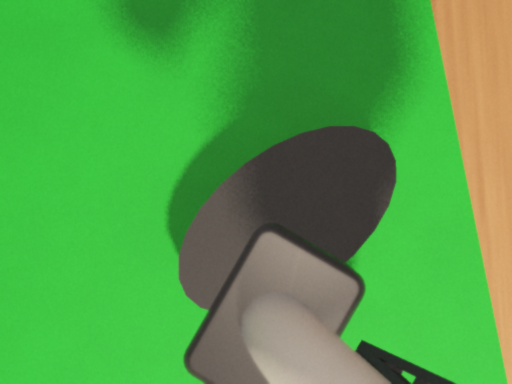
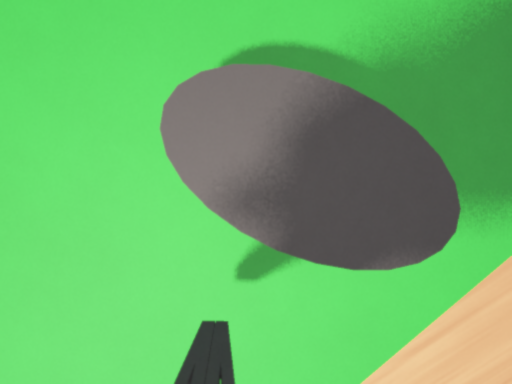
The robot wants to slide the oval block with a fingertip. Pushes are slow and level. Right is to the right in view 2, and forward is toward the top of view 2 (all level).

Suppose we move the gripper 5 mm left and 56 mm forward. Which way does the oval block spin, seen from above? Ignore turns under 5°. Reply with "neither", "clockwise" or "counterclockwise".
clockwise

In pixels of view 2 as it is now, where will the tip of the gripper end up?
(198, 157)

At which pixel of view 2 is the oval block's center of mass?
(305, 170)

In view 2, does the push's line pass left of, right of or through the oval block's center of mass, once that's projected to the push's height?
Left of it
